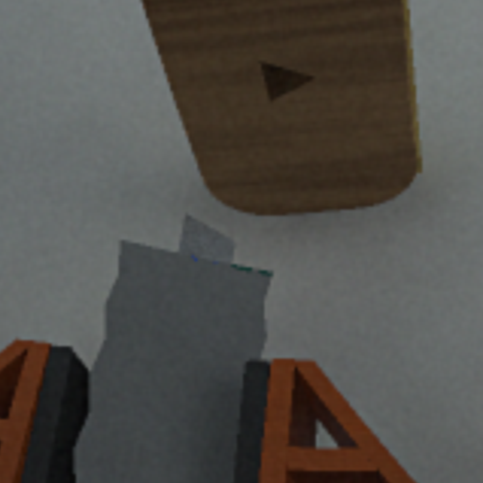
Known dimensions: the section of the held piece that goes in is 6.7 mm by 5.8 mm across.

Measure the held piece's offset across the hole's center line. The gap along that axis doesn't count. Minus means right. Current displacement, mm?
8.9 mm

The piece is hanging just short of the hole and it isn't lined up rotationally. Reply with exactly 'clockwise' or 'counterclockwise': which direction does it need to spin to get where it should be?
counterclockwise

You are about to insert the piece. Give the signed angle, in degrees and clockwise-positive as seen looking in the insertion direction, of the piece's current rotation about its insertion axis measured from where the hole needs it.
+19°

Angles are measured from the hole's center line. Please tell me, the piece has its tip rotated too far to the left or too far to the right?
Too far to the right.

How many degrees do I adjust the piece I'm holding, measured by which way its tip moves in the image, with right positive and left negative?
-6°

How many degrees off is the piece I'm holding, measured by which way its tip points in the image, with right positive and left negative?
6°
